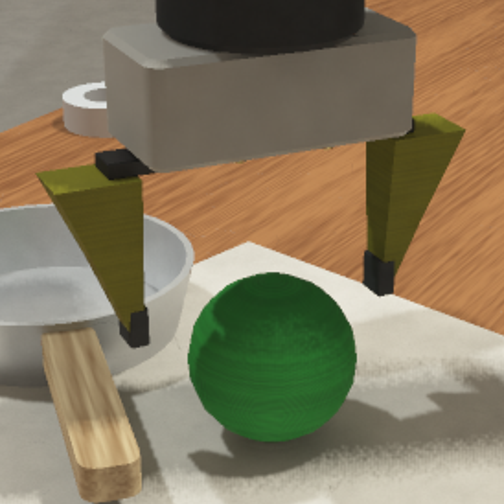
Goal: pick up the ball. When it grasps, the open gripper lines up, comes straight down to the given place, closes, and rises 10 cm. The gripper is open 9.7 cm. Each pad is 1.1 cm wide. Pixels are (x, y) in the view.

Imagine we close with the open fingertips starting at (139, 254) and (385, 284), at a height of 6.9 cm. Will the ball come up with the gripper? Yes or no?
No
